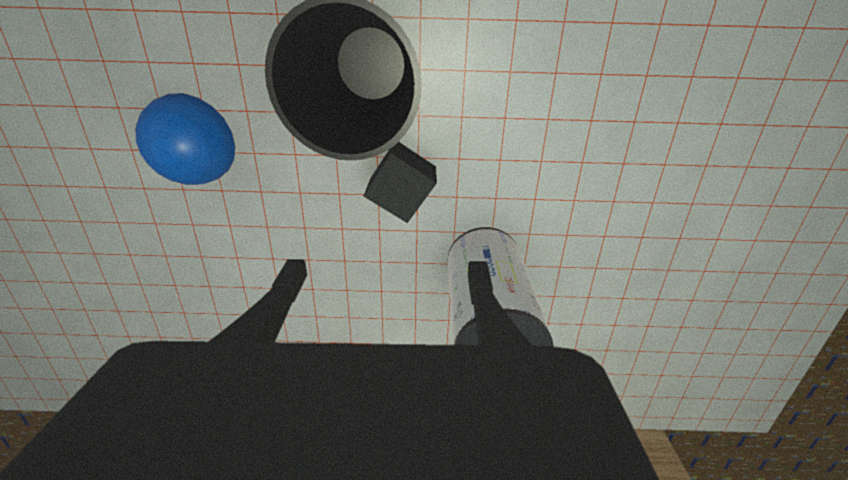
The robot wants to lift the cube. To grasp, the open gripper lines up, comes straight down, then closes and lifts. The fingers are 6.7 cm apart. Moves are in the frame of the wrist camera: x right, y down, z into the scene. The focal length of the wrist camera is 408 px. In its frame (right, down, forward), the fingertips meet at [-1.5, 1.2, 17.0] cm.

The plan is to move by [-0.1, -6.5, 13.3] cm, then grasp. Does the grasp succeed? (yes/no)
no

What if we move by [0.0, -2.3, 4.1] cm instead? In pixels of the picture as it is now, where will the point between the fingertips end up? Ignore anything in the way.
[394, 218]

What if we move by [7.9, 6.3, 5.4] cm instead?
[540, 377]

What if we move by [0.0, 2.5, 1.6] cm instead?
[390, 320]

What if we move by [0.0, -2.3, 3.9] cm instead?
[393, 218]

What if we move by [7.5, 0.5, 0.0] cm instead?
[567, 280]

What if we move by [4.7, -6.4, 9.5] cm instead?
[472, 159]

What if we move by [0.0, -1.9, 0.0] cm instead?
[387, 223]

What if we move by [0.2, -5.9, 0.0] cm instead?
[392, 127]
